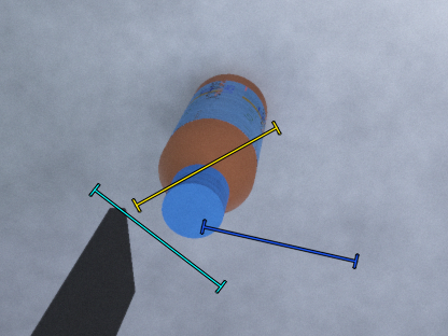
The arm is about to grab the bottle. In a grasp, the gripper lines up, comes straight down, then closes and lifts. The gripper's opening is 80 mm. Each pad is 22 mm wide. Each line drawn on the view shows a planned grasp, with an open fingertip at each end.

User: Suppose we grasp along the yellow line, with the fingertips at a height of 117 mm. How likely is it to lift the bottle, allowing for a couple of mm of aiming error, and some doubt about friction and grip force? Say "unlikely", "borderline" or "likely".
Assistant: likely
